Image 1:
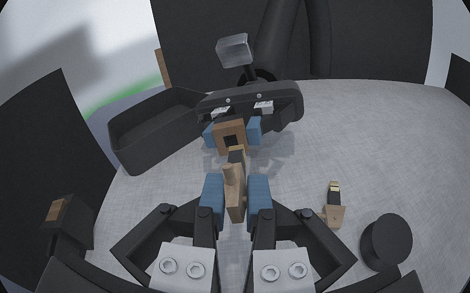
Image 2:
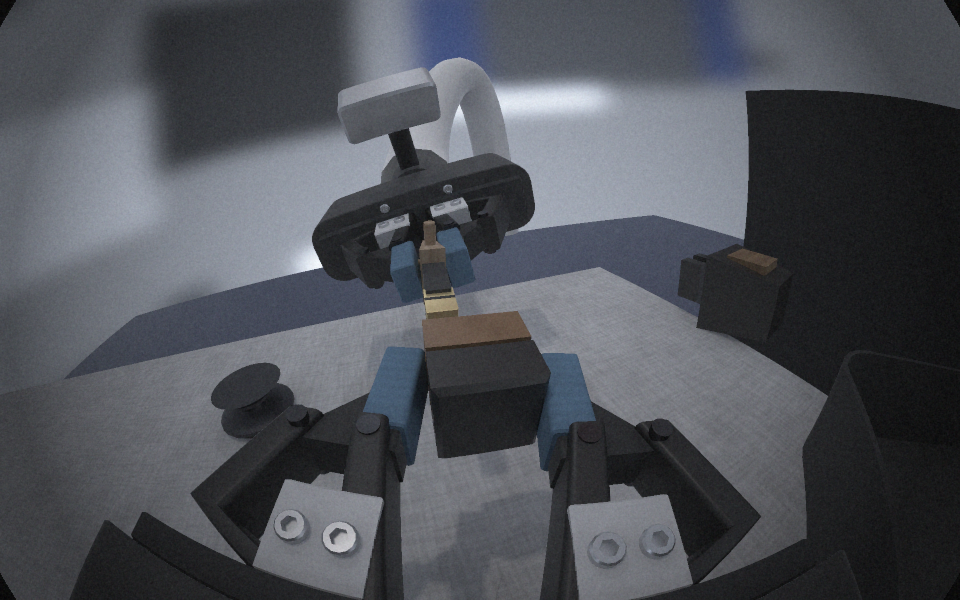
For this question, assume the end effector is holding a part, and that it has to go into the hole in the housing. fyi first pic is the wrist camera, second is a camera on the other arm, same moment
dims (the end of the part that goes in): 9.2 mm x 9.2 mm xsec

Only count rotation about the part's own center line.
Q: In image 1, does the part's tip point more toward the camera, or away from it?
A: Away

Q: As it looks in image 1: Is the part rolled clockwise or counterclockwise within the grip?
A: Counterclockwise

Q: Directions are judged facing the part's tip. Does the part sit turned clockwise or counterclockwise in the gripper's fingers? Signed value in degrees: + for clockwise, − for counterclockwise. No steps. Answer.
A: 13.1

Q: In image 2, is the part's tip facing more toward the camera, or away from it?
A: Toward
